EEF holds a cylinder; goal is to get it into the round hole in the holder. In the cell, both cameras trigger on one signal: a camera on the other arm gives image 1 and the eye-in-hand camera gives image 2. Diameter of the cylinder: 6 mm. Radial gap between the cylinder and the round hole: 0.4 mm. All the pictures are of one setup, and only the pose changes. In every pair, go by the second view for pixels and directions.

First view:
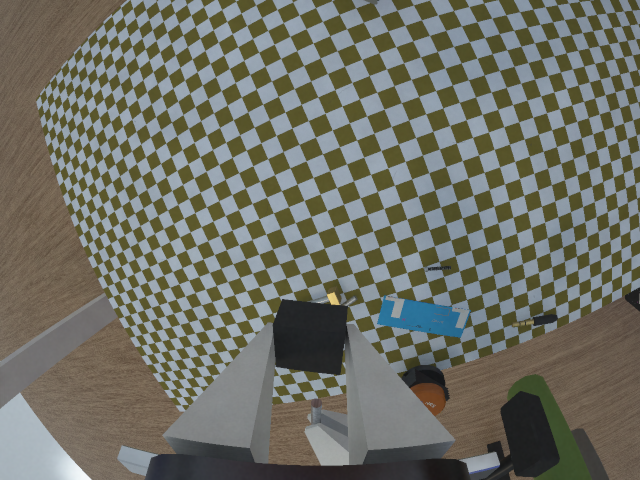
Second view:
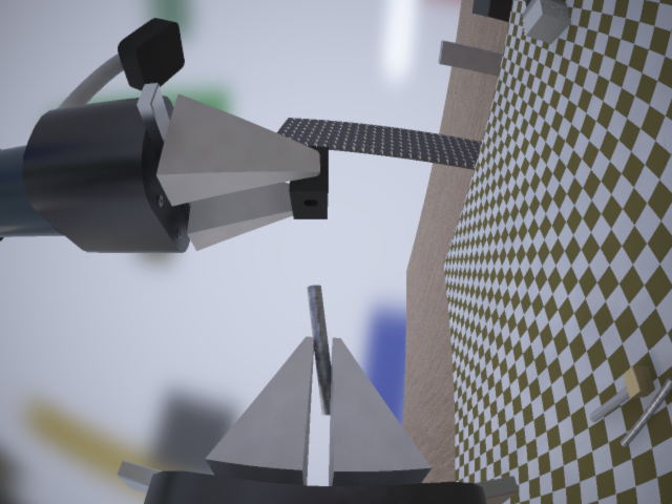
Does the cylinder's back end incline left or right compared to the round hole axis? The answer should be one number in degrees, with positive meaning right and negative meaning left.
+7.1

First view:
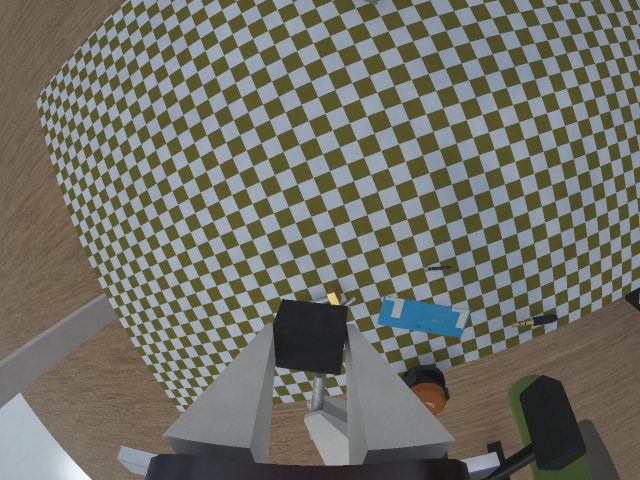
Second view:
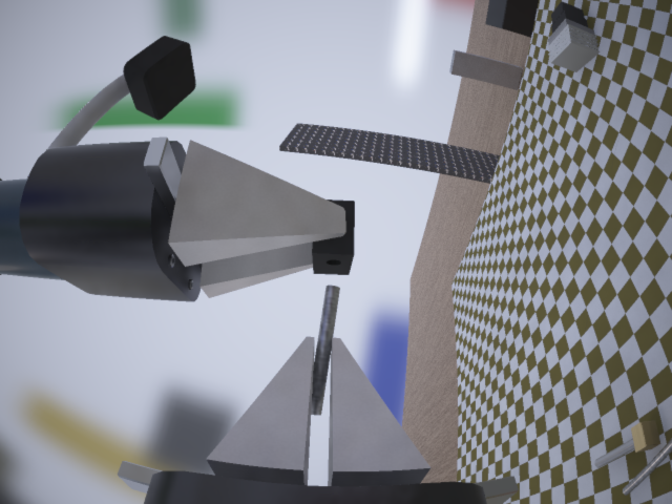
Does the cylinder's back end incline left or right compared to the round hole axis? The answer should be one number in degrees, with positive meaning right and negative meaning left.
-6.3
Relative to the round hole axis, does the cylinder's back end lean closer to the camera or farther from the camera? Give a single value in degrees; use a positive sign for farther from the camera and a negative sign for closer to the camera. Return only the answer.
+0.7

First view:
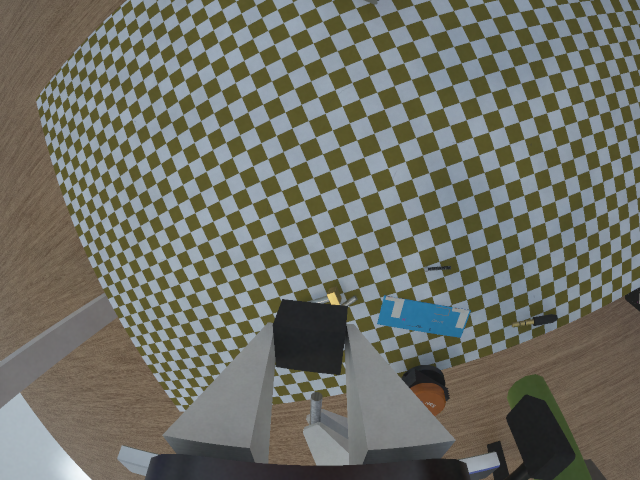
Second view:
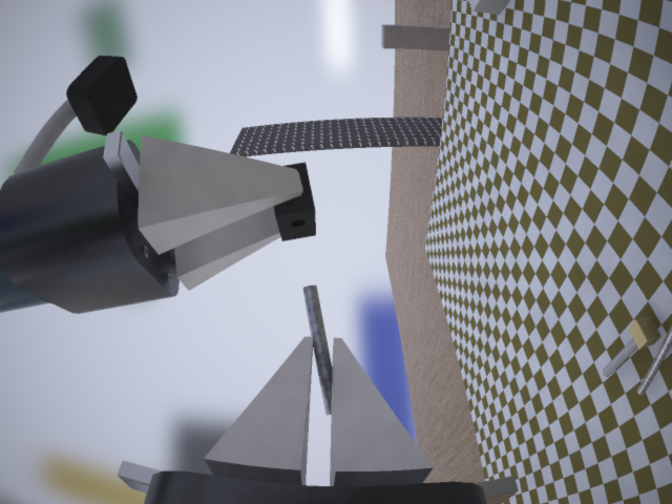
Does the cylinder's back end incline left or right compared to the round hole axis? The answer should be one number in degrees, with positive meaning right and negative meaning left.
-0.7
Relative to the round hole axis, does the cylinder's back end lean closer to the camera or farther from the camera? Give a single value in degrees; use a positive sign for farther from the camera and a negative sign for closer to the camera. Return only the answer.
+0.2
